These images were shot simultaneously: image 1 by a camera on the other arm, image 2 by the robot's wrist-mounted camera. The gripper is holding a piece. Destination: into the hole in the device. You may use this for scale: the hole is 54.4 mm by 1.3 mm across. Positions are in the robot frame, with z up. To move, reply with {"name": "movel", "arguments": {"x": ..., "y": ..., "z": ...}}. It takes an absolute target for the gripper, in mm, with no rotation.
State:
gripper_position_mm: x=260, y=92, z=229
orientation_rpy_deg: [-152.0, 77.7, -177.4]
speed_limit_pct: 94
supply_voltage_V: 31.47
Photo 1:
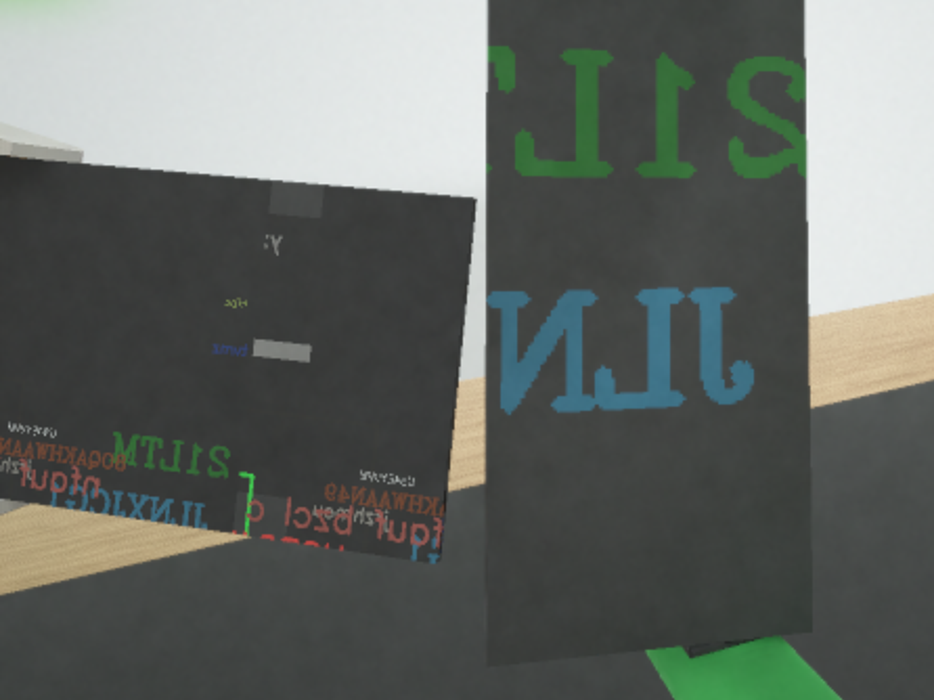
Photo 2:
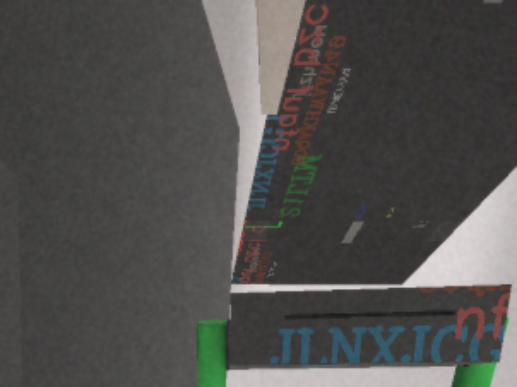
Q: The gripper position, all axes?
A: x=260, y=92, z=229
